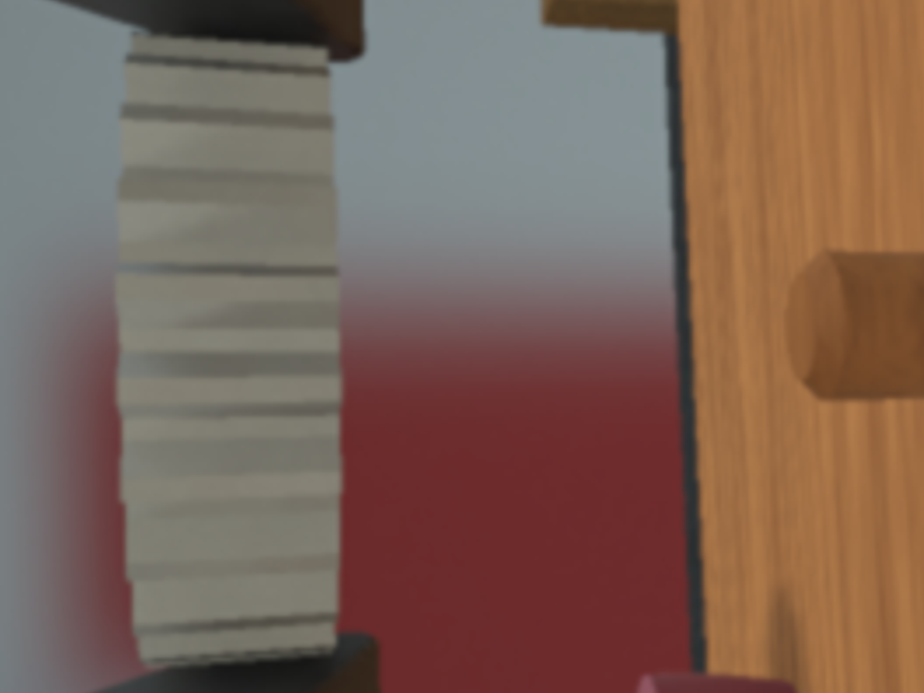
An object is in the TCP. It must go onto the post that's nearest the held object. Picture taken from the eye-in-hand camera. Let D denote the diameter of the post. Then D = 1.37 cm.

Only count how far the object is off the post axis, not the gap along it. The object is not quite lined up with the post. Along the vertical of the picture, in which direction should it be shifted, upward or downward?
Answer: Upward
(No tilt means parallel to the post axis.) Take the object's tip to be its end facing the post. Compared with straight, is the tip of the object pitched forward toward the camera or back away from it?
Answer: The tip is pitched back away from the camera.
